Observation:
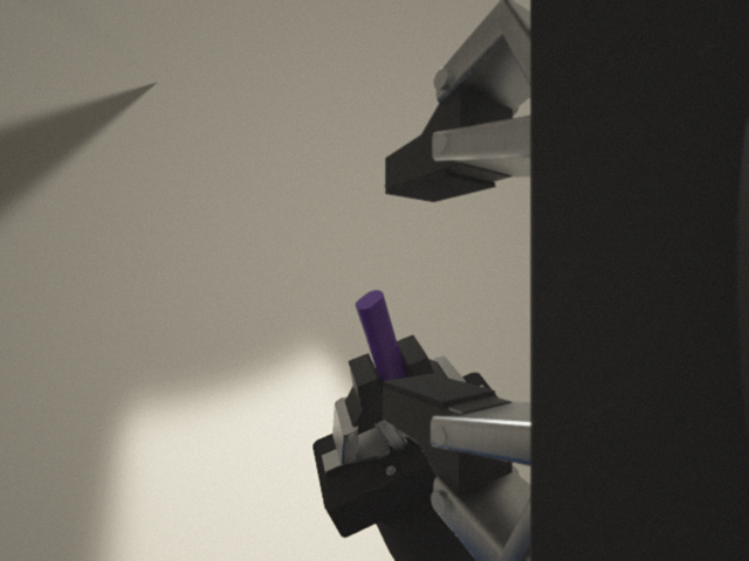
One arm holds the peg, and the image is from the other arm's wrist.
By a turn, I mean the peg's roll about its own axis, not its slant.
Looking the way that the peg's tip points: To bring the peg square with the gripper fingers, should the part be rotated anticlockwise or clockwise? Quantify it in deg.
27° anticlockwise
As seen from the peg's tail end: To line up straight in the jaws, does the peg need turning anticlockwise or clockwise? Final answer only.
Anticlockwise
